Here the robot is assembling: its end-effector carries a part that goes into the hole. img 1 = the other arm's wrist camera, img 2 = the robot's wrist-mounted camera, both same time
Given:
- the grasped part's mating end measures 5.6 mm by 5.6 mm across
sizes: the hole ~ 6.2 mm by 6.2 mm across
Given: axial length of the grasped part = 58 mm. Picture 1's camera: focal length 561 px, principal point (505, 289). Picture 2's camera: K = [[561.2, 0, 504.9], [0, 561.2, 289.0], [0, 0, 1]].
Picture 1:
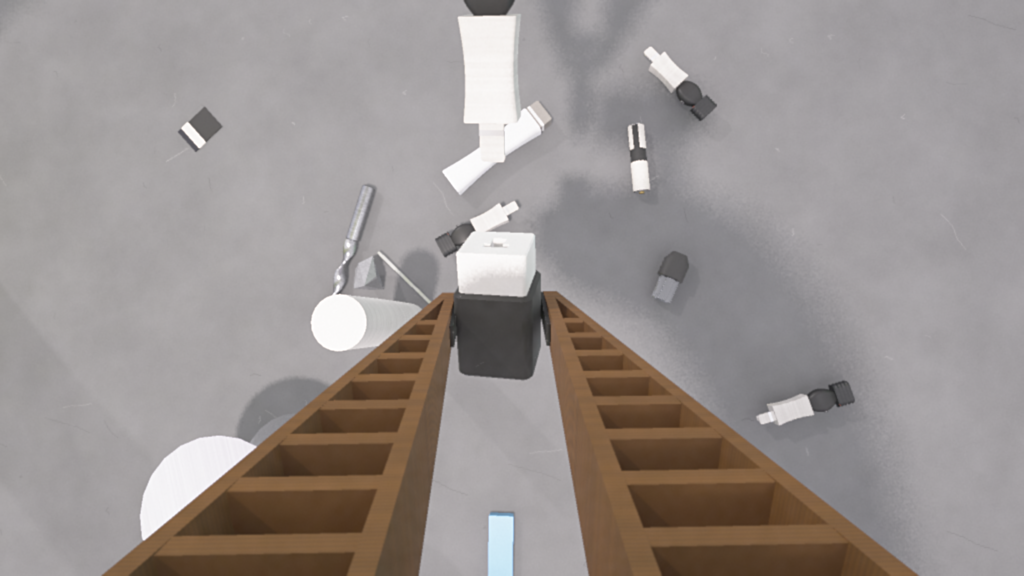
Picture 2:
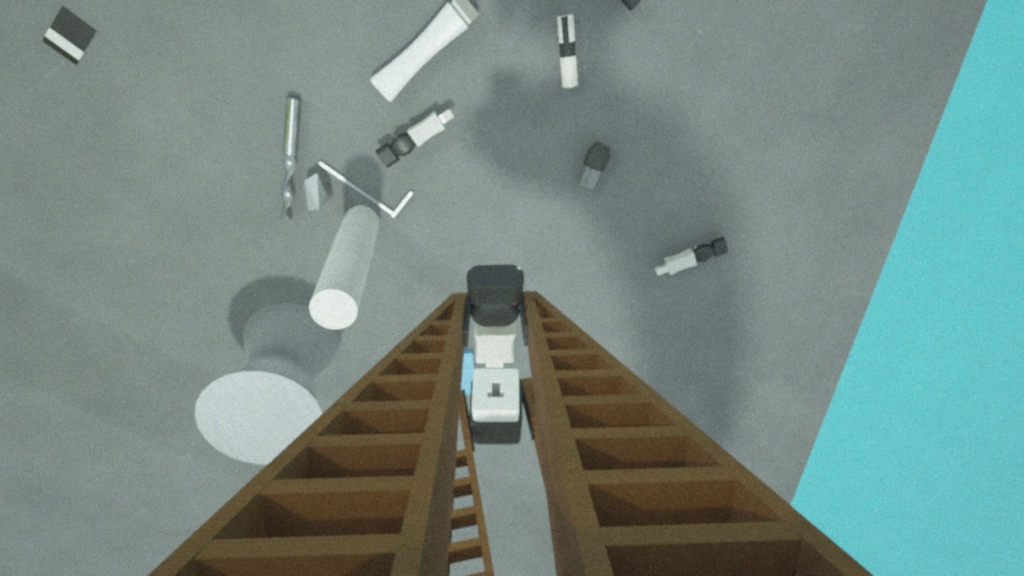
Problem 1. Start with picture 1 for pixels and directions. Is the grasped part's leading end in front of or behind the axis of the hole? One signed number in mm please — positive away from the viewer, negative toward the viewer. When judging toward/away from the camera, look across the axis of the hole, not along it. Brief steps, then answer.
Picture 1: tip at (494, 159), hole at (497, 242)
Picture 2: tip at (494, 360), hole at (495, 389)
Let g be the gap along the axis, d the offset away from picture 1's camera, and s the offset to the right in picture 1
s ≈ 0.1 mm
In picture 1 it looks 20.2 mm out along the axis: 0.94 g + 0.34 d = 20.2
In picture 2 it looks 9.7 mm out along the axis: 0.39 g + 0.91 d + 0.16 s = 9.7
Solving: g = 20.9 mm, d = 1.7 mm
So: 1.7

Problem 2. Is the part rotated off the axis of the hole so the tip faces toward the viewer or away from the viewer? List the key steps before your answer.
If it were straight, the part would be seen about 79° from end-on
It's seen about 74° from end-on
Its rear end leans 79 - 74 = 5° toward the viewer, so its tip points away from the viewer
So: Away

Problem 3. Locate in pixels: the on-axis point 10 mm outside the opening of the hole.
(495, 204)

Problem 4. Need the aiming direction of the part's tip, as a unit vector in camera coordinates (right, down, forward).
[0.02, 0.88, 0.48]

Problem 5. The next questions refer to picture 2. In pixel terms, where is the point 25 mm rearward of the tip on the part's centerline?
(494, 329)

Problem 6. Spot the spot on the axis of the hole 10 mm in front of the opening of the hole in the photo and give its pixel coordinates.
(495, 378)

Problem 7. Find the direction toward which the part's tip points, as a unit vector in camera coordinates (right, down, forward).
[-0.02, 0.48, 0.88]

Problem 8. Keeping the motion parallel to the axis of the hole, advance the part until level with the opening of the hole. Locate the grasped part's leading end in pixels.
(495, 384)

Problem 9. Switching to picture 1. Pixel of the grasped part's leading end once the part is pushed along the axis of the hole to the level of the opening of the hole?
(497, 240)
